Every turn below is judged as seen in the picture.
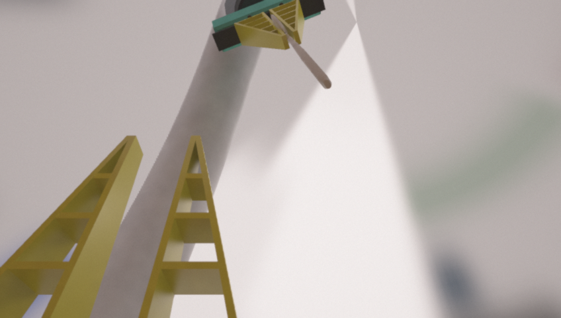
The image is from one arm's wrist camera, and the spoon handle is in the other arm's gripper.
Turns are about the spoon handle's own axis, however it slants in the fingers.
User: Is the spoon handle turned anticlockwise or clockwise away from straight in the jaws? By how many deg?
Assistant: Anticlockwise, 17 degrees
